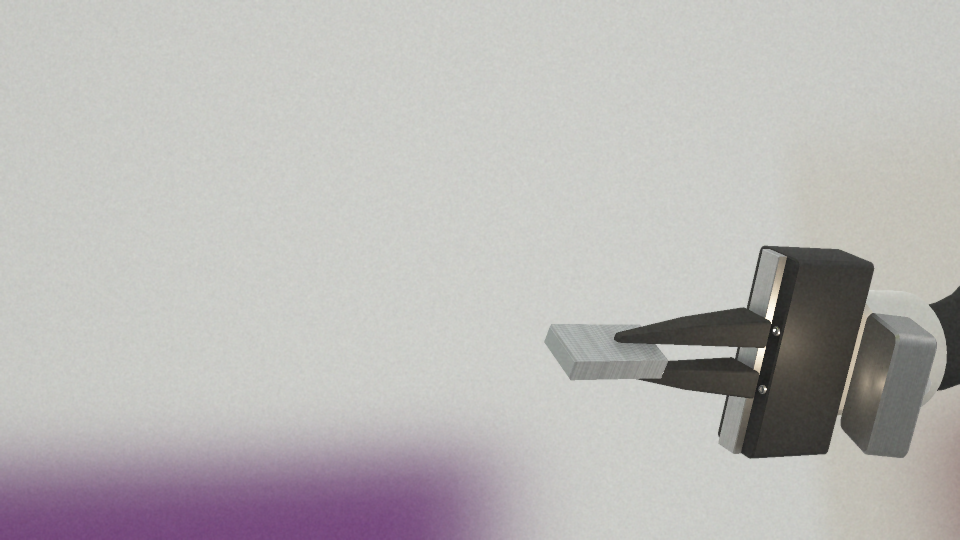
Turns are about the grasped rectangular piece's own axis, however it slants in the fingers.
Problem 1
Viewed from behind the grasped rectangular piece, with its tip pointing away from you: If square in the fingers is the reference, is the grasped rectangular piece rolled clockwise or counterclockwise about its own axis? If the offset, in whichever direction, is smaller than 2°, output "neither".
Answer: counterclockwise

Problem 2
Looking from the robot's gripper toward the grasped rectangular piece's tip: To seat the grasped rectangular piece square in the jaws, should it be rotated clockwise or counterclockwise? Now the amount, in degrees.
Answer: clockwise, 16.5°

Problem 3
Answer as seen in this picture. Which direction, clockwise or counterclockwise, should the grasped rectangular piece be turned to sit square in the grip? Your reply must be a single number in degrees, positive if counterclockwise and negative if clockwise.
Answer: +16.5
